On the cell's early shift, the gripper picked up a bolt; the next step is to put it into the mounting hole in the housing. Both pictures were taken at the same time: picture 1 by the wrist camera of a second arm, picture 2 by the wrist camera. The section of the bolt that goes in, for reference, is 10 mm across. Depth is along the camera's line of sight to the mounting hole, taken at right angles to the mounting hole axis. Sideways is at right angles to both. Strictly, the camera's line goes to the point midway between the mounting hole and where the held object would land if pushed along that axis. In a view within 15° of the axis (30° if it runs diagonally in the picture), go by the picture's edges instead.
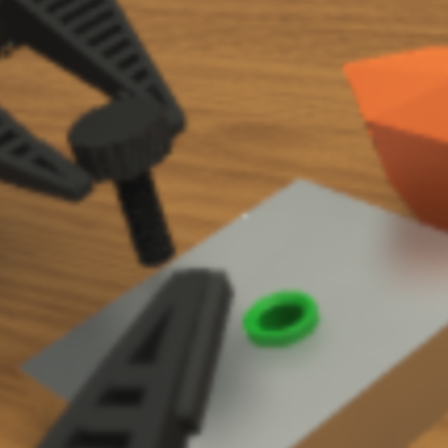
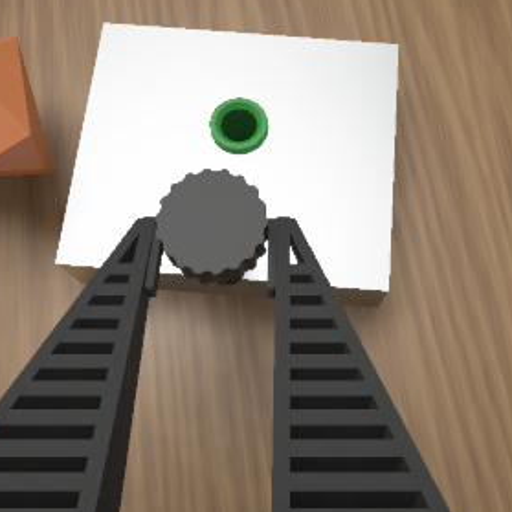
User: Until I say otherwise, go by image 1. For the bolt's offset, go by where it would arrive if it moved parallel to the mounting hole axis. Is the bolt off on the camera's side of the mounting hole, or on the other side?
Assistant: the other side
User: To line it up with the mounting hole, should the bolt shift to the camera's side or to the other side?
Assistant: the camera's side
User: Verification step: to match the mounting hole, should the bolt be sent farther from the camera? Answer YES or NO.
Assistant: NO
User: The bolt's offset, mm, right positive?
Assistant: -24 mm
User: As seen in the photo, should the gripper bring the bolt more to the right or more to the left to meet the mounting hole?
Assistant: It should bring it more to the right.
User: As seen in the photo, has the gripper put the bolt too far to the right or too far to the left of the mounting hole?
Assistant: It has put it too far to the left.
